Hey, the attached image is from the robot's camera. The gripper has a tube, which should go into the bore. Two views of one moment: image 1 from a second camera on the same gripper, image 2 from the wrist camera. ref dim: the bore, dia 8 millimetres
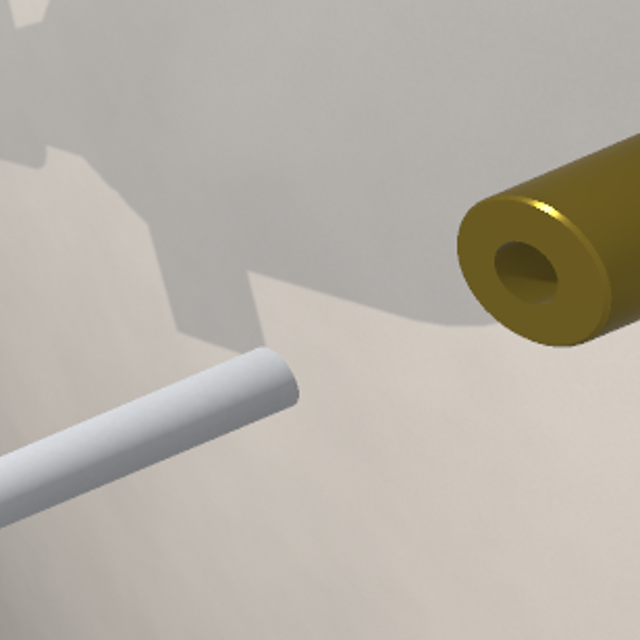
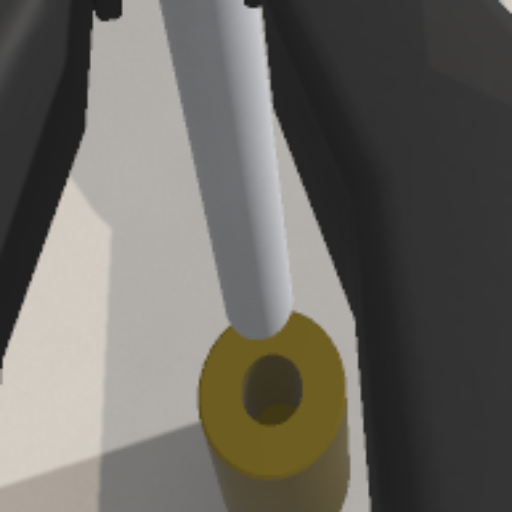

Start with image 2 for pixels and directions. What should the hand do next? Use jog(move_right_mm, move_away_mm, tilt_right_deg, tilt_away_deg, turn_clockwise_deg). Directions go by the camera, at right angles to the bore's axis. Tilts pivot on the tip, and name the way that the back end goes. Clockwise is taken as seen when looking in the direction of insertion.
jog(-0.2, 0.0, 0, 0, 0)
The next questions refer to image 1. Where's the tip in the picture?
(275, 376)
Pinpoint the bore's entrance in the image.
(525, 272)
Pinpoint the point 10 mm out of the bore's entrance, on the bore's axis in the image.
(443, 307)
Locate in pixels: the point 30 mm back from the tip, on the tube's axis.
(38, 476)
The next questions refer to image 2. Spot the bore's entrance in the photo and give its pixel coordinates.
(271, 389)
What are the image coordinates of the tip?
(258, 301)
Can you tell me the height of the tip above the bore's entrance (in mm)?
30.8 mm
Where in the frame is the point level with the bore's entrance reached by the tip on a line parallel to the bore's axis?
(273, 389)
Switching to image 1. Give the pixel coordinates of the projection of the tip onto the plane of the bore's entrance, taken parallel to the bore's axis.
(524, 271)
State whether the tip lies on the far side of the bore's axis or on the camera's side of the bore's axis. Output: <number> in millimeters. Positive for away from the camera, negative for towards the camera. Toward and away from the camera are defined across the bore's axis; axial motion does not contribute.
-0.1
